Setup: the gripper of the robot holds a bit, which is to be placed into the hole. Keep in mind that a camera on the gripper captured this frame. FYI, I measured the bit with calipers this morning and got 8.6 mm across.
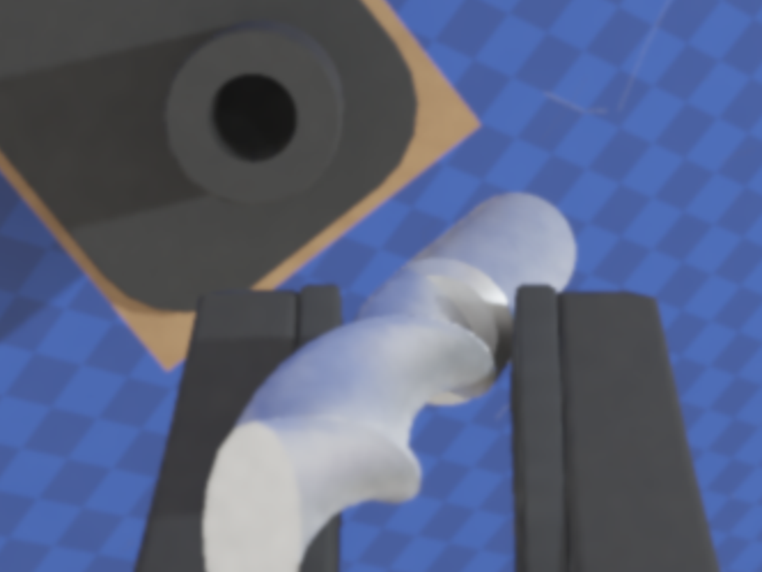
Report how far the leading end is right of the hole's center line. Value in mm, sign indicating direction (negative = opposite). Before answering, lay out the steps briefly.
Leading end at (517, 249), hole at (252, 118)
Gap along the axis ≈ 65.0 mm
Pushed straight in, it lands at (465, 156)
Its miss has a component of 212.9 px right
Scale that way ≈ 9.56 px/mm
Offset = 212.9 / 9.56 = 22.3 mm
Answer: 22.3
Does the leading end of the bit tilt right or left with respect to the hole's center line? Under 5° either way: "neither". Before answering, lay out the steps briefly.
Leading end at (517, 249)
50 mm back along its center line: (367, 408)
If it were straight, that would be at (605, 408)
The difference has a component of 235.8 px left
At about 20.72 px/mm, that's 235.8 / 20.72 = 11.4 mm
Its rear end leans asin(11.4 / 50) = 13° that way, so its leading end points right
Answer: Right
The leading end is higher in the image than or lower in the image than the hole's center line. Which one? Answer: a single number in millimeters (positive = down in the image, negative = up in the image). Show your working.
Leading end at (517, 249), hole at (252, 118)
Gap along the axis ≈ 65.0 mm
Pushed straight in, it lands at (465, 156)
Its miss has a component of 39.1 px down in the image
Scale that way ≈ 9.52 px/mm
Offset = 39.1 / 9.52 = 4.1 mm
Answer: 4.1
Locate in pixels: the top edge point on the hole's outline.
(252, 73)
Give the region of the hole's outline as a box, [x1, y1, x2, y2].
[207, 73, 297, 162]
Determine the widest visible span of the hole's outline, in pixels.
90 px
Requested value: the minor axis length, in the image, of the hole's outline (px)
89 px
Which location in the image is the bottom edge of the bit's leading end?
(517, 296)
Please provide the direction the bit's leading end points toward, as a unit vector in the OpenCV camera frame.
[0.18, -0.13, 0.98]
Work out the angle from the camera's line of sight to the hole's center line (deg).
6°
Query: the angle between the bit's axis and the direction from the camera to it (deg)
12°
